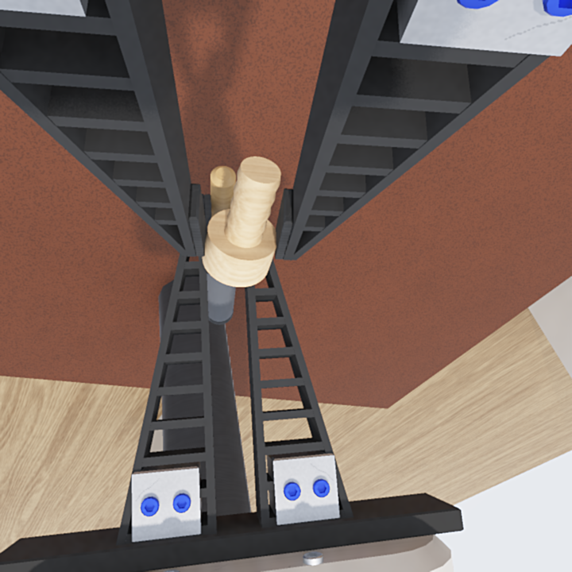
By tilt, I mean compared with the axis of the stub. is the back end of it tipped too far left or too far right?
right

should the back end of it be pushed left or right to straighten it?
left

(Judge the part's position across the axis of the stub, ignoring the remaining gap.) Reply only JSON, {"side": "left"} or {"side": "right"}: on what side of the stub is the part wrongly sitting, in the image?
{"side": "right"}

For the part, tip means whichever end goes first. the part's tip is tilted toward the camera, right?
yes

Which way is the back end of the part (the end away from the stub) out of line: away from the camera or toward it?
Away from the camera

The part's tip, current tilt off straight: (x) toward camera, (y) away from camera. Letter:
x

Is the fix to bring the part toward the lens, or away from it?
Away from the lens, 28.8 mm.

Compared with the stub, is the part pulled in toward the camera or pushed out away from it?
Pulled in

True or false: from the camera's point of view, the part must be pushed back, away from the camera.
True
